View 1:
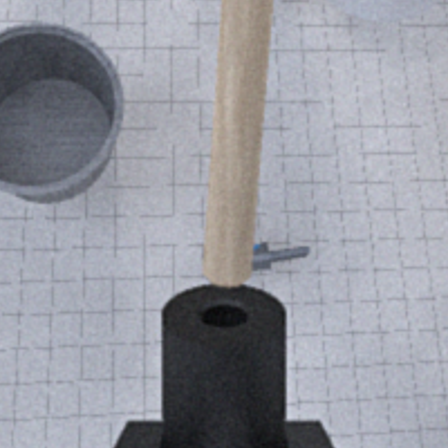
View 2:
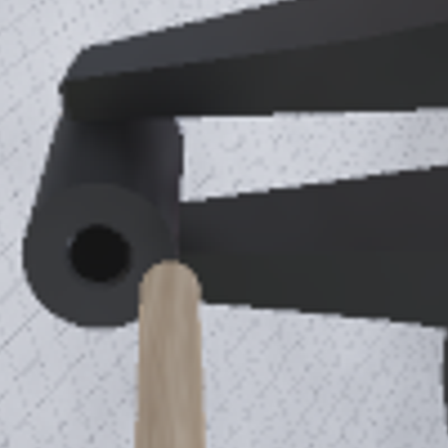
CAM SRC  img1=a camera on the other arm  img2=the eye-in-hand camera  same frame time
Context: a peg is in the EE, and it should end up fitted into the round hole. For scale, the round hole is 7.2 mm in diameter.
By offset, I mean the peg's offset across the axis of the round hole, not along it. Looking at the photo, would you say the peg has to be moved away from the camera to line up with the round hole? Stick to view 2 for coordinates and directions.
Yes
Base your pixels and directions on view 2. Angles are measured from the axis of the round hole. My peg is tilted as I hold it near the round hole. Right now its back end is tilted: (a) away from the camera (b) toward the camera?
b
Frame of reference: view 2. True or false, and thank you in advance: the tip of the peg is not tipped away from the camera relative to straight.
False
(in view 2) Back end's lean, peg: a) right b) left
a
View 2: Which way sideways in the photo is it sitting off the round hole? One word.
right
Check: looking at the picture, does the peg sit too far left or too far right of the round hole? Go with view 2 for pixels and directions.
Too far right
